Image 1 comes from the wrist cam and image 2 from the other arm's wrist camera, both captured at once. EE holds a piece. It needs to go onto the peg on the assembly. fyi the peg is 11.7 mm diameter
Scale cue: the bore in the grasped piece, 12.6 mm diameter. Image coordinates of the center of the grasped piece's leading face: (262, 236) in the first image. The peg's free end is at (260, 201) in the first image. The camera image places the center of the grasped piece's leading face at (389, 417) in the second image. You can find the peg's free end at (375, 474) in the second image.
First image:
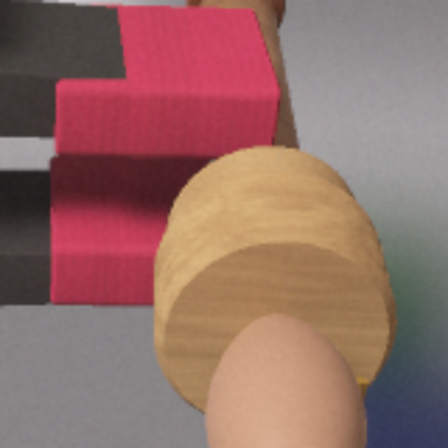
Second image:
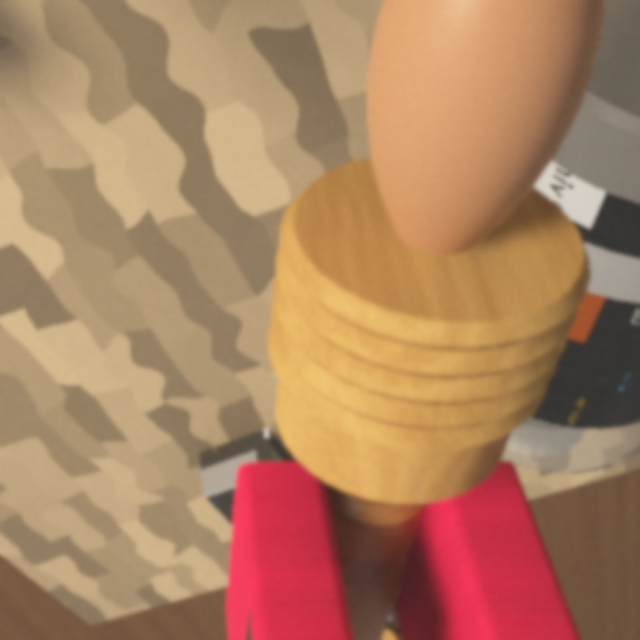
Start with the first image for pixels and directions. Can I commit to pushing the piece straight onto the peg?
Yes. It's lined up and straight, so guide it straight on.
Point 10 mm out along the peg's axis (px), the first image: (265, 242)
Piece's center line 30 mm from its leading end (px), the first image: (280, 385)
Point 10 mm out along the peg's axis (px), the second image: (392, 407)
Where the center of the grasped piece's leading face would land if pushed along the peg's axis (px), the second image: (374, 476)
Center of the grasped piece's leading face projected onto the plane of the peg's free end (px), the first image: (257, 199)
